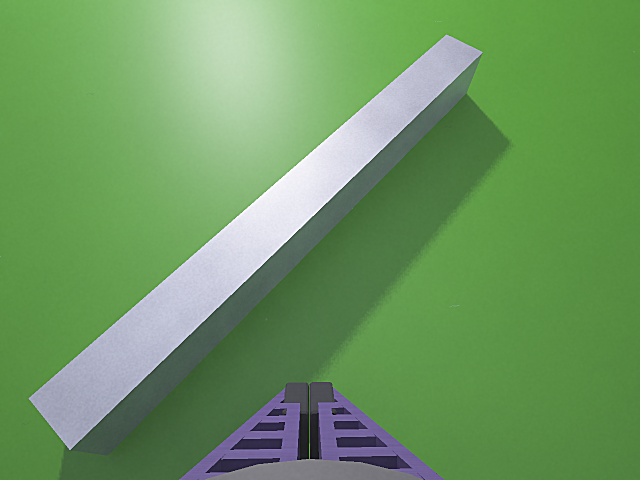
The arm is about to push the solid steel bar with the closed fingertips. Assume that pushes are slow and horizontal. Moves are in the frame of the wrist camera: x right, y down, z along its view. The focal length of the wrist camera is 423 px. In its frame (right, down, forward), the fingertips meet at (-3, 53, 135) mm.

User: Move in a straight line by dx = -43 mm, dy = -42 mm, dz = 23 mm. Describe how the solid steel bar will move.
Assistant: It slides, and turns clockwise by about 15° (seen from above).

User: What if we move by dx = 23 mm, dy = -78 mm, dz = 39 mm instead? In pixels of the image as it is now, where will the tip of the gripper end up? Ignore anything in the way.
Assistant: (366, 178)

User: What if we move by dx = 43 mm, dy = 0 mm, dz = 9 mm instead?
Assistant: (437, 396)

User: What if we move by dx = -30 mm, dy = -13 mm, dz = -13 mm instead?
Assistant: (204, 379)

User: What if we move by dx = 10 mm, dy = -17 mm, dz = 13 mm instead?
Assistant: (339, 344)
